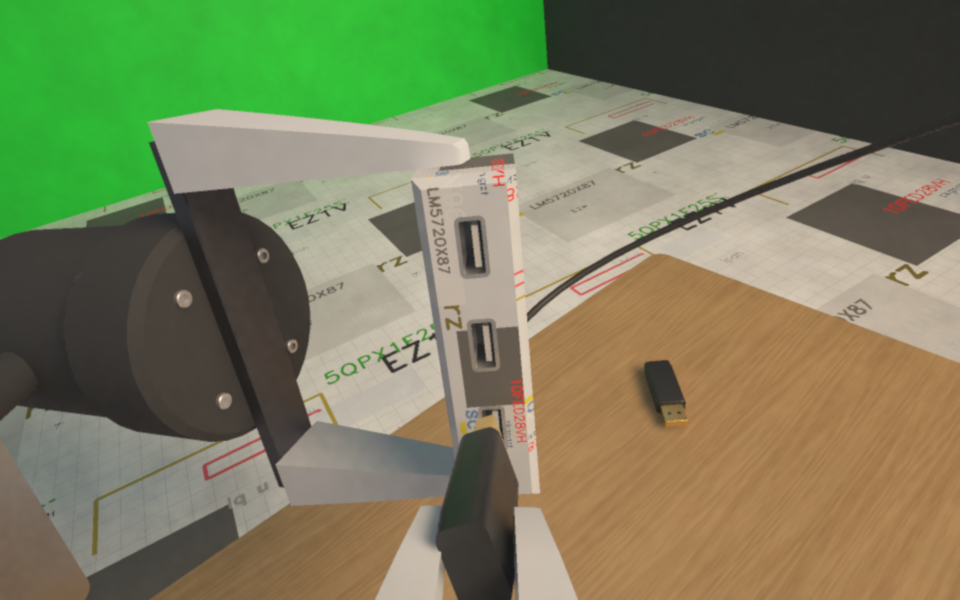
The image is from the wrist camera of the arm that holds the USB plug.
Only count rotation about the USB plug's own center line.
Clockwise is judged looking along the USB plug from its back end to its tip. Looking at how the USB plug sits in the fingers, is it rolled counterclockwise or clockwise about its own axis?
Counterclockwise
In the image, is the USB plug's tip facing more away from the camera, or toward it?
Away
